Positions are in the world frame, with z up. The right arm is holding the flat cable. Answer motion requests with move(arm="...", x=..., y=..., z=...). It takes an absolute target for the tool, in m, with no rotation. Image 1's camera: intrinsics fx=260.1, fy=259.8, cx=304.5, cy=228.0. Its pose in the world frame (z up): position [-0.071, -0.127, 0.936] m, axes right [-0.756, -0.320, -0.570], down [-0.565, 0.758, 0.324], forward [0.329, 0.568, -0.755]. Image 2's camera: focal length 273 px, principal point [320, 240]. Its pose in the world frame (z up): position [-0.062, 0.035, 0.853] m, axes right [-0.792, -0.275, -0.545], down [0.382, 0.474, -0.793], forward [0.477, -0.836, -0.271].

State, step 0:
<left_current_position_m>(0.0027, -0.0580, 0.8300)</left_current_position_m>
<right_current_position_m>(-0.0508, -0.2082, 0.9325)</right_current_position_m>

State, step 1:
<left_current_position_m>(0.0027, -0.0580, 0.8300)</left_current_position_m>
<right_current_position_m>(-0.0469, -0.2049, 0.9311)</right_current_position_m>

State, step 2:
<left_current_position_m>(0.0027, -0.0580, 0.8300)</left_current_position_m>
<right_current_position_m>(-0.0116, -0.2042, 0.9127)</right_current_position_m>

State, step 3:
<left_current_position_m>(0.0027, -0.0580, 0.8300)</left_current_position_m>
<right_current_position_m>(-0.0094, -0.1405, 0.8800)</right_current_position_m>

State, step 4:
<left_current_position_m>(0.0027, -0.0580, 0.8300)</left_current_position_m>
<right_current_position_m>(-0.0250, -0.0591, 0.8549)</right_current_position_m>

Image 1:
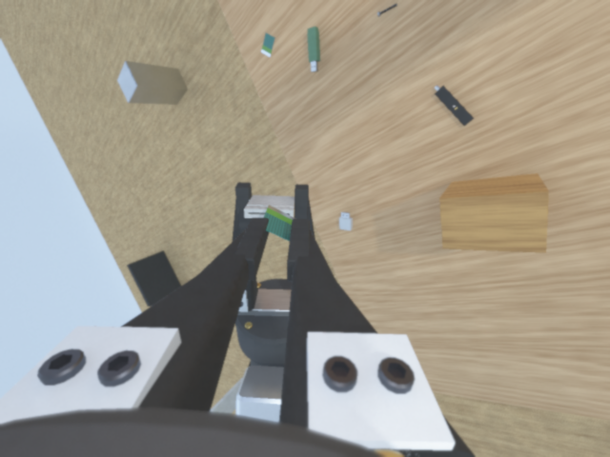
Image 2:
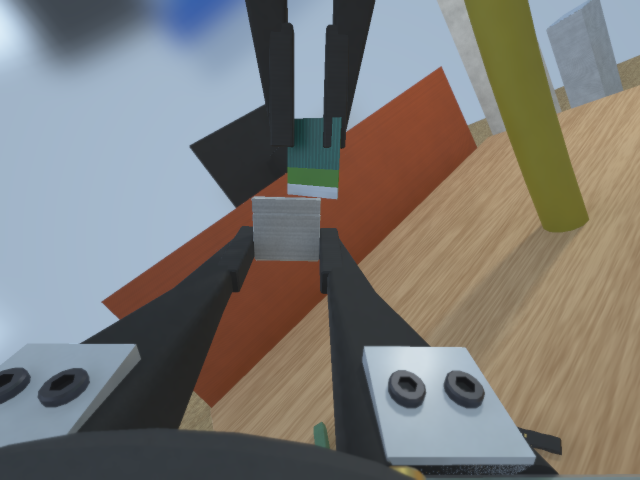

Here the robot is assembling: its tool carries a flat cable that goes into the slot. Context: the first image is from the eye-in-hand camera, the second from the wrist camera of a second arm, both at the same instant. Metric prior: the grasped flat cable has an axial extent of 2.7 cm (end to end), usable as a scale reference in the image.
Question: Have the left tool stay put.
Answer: move(arm="left", x=0.0027, y=-0.0580, z=0.8300)
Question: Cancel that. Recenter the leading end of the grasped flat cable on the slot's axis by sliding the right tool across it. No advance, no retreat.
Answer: move(arm="right", x=-0.0182, y=-0.0560, z=0.8601)
